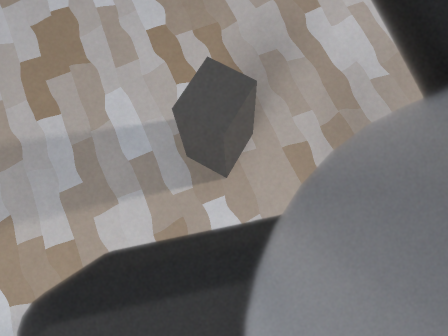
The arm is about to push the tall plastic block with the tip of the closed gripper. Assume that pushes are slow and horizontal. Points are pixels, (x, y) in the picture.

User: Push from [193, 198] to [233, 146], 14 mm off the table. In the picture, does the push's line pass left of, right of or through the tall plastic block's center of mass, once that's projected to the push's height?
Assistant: Right of it

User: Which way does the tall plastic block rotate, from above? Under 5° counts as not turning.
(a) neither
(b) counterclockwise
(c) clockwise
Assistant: b
